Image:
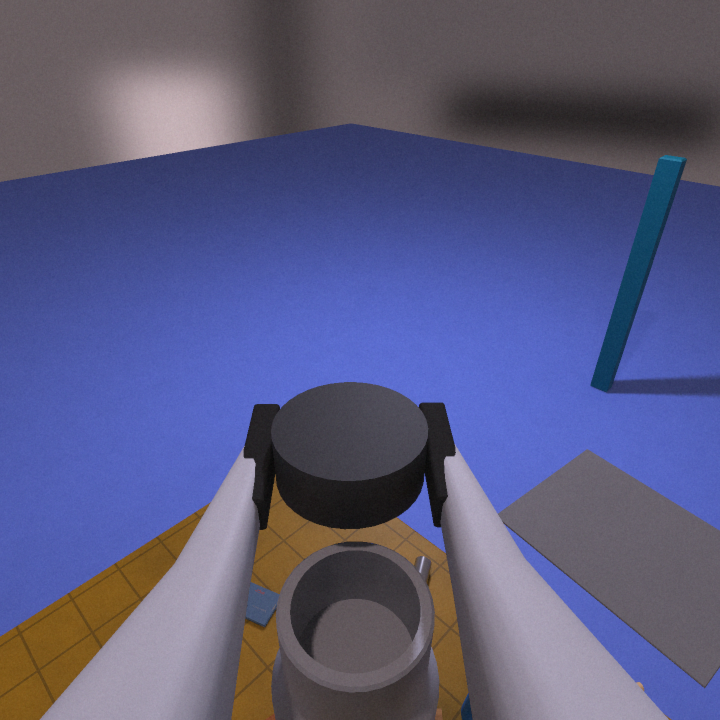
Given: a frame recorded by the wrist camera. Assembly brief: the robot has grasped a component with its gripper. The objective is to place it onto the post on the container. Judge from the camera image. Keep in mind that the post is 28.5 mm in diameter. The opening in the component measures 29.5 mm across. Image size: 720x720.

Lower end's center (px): (350, 471)
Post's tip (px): (355, 605)
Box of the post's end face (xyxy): [279, 542, 431, 686]
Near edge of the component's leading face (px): (350, 530)
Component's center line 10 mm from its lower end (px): (349, 436)
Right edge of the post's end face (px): (431, 604)
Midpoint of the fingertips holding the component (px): (349, 416)
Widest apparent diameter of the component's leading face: 148 px
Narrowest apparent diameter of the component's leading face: 104 px
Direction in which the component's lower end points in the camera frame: [0.00, 0.86, 0.52]
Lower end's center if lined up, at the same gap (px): (355, 586)
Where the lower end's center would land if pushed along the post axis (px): (350, 490)
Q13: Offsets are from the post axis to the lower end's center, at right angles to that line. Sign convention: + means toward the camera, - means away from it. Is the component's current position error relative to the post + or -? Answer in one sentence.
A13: The error is -.
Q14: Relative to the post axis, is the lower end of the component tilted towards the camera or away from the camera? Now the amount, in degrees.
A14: Towards, 2.0°
